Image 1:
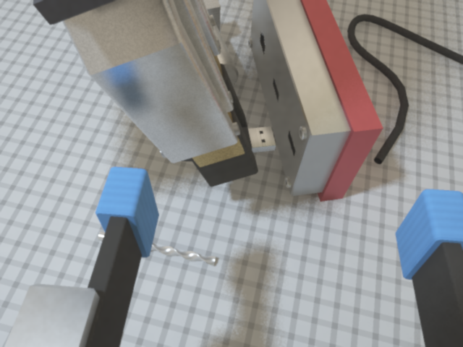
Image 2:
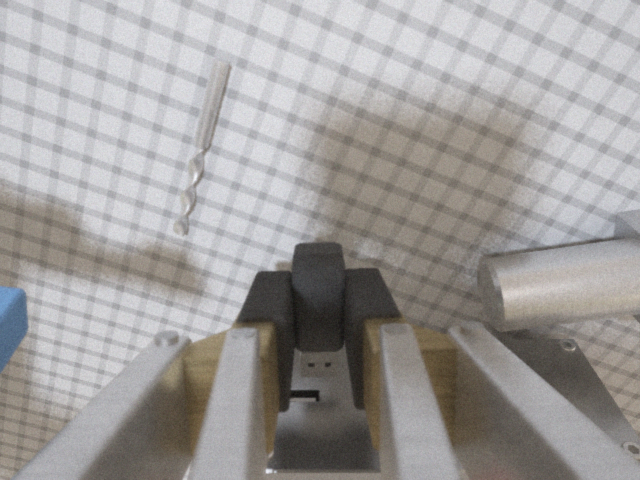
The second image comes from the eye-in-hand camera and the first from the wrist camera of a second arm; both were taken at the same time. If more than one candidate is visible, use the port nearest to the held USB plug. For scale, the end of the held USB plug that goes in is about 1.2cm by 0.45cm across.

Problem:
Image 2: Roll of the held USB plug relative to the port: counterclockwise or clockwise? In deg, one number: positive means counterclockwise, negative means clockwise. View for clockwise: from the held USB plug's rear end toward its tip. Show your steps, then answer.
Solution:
Across its tip, its midline runs from (301, 373) to (338, 372)
Matched to the port, that would run from (301, 372) to (338, 372)
So it's rolled about 2° counterclockwise
=> 2

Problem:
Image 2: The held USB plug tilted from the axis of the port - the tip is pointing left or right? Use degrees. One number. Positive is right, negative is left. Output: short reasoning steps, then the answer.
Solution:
Tip at (319, 372)
30 mm back along its center line: (318, 298)
If it were straight, that would be at (317, 298)
The difference has a component of 1.5 px right
At about 3.42 px/mm, that's 1.5 / 3.42 = 0.4 mm
Its rear end leans asin(0.4 / 30) = 1° that way, so its tip points left
=> -1

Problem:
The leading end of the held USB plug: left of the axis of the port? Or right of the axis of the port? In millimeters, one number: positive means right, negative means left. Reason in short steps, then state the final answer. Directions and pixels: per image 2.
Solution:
Tip at (319, 372), port at (300, 395)
Gap along the axis ≈ 7.4 mm
Pushed straight in, it lands at (320, 388)
Its miss has a component of 19.7 px right
Scale that way ≈ 3.04 px/mm
Offset = 19.7 / 3.04 = 6.5 mm
=> 6.5

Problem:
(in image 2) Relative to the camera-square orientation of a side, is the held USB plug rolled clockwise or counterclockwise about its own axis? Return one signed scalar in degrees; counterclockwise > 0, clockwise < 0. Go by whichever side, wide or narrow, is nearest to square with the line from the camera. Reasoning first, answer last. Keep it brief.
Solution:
Across its tip, its midline runs from (301, 373) to (338, 372)
Square to the camera, that would run from (301, 372) to (338, 372)
So it's rolled about 1° counterclockwise
=> 1

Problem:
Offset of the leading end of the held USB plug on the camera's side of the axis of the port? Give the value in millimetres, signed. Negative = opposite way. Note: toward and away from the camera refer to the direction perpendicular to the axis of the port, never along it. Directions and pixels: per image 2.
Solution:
-2.5

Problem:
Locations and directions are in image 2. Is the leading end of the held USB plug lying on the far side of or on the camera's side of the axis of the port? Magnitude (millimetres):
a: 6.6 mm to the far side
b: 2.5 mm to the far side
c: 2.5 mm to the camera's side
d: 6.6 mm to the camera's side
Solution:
b
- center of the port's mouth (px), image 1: (291, 143)
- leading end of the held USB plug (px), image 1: (273, 138)
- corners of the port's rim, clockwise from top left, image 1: (289, 130), (295, 151), (293, 156), (288, 136)
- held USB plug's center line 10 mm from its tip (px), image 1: (253, 140)
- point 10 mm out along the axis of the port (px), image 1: (271, 145)
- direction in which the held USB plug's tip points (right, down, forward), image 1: [0.99, -0.11, 0.10]
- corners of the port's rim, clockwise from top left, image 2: (282, 390), (319, 390), (319, 401), (281, 401)
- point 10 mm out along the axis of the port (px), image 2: (299, 373)
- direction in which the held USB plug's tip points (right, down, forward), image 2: [0.01, 0.86, 0.50]
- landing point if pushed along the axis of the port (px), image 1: (287, 136)
